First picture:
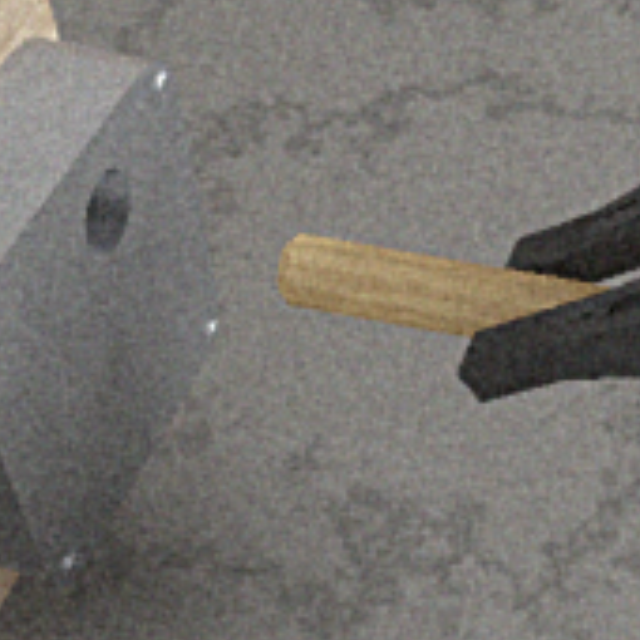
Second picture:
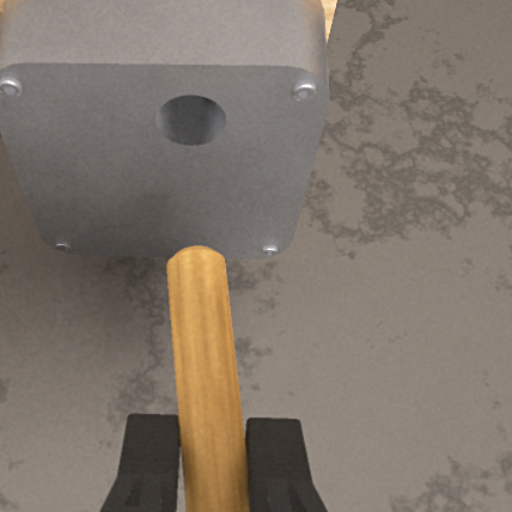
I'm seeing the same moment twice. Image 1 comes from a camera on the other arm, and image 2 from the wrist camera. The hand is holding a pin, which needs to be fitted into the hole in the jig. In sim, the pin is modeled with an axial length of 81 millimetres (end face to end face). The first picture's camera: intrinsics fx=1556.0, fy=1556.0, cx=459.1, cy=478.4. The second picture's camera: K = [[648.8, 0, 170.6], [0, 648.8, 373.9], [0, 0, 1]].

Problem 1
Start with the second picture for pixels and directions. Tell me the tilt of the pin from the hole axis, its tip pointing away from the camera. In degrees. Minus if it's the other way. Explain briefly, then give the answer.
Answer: If it were straight, the pin would be seen about 59° from end-on
It's seen about 61° from end-on
Its back end leans 61 - 59 = 2° further from the camera, so its tip points nearer to the camera
=> -2
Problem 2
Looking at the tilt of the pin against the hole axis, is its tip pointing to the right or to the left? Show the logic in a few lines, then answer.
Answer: Tip at (194, 255)
30 mm back along its center line: (209, 403)
If it were straight, that would be at (190, 401)
The difference has a component of 19.1 px to the right
At about 5.56 px/mm, that's 19.1 / 5.56 = 3.4 mm
Its back end leans asin(3.4 / 30) = 7° that way, so its tip points to the left
=> Left
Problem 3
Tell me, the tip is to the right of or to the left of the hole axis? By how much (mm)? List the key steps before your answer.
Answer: Tip at (194, 255), hole at (191, 121)
Gap along the axis ≈ 28.9 mm
Pushed straight in, it lands at (198, 137)
Its miss has a component of 8.2 px to the right
Scale that way ≈ 4.8 px/mm
Offset = 8.2 / 4.8 = 1.7 mm
=> 1.7 mm right
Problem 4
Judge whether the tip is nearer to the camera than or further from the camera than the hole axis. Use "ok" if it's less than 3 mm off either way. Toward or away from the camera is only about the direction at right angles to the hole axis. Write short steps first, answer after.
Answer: The second picture: tip at (194, 255), hole at (191, 121)
The first picture: tip at (284, 267), hole at (108, 213)
Let g be the gap along the axis, d the offset away from the second picture's camera, and s the offset to the right in the second picture
s ≈ 1.7 mm
In the second picture it looks 24.4 mm out along the axis: 0.74 g + 0.67 d - 0.01 s = 24.4
In the first picture it looks 2.0 mm across the axis (down is positive): 0.7 d - 0.72 s = 2.0
Solving: g = 28.8 mm, d = 4.6 mm
=> Further
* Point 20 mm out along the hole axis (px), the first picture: (224, 240)
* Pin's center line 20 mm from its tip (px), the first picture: (409, 289)
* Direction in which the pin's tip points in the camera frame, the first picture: [-0.98, -0.19, 0.11]
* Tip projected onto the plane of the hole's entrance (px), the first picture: (118, 228)
